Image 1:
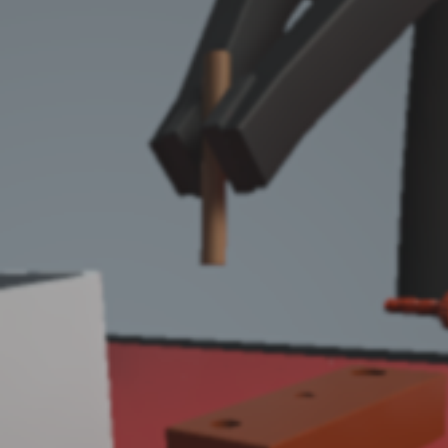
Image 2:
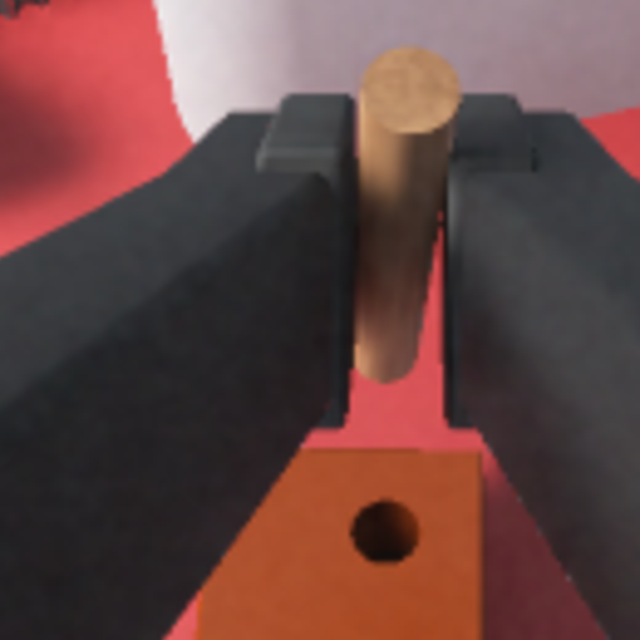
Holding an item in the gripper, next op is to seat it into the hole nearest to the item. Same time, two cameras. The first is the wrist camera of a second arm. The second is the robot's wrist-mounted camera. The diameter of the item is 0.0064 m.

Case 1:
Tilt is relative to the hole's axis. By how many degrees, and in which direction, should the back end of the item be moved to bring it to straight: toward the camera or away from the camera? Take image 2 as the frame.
8°, away from the camera
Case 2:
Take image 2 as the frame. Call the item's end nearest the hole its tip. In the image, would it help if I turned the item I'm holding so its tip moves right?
Yes
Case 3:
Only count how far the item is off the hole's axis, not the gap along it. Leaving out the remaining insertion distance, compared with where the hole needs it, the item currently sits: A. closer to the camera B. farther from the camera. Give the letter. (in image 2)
B
